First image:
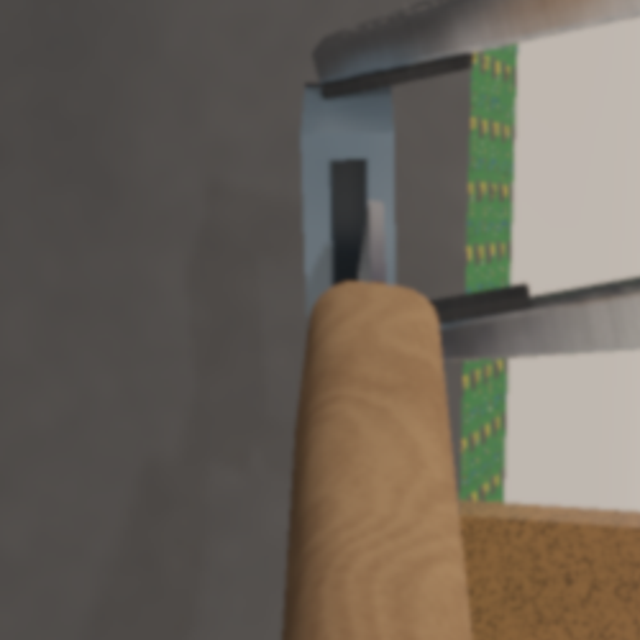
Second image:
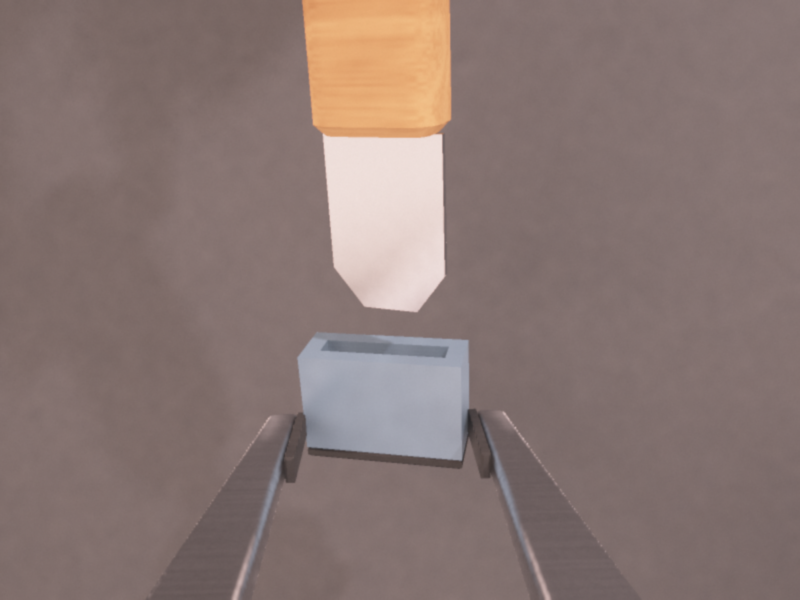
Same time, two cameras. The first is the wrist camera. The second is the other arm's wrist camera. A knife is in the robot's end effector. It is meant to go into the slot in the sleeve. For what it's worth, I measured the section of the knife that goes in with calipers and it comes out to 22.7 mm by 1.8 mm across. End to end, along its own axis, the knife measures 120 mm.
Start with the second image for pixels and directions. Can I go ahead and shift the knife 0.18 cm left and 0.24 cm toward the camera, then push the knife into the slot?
No. That move goes the wrong way. Roll the knife 8° counterclockwise, as seen from its back end. Move the knife 0.18 cm left and 0.24 cm away from the camera. Then guide it straight in.
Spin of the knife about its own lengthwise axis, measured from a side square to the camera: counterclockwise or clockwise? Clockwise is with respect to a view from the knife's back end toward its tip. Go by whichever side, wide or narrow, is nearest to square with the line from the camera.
Clockwise
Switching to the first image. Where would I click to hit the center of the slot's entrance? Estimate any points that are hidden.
[349, 250]
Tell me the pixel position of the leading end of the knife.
[363, 261]
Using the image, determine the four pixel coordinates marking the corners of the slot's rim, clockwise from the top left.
[328, 159], [367, 158], [369, 337], [333, 338]
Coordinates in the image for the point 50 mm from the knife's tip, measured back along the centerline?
[366, 439]
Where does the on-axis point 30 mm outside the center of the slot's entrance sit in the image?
[349, 342]
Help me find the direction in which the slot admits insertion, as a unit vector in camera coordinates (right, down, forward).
[0.00, -0.43, 0.90]
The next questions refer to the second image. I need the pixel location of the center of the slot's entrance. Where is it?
[384, 348]
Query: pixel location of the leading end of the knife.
[391, 308]
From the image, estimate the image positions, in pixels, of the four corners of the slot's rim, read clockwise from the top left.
[327, 340], [448, 346], [445, 357], [320, 350]
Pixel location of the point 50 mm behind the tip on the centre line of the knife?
[377, 36]
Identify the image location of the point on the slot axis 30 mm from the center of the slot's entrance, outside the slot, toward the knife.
[376, 205]
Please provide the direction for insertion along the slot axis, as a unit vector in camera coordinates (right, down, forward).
[0.04, 0.92, 0.38]
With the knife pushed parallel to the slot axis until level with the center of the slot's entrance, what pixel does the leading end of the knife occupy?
[393, 353]
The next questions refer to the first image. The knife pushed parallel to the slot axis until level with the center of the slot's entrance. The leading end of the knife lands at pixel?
[363, 234]
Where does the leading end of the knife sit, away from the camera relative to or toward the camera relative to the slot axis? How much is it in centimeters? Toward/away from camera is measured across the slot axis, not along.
Toward, 0.24 cm
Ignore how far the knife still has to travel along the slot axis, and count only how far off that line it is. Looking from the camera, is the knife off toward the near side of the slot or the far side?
Near side
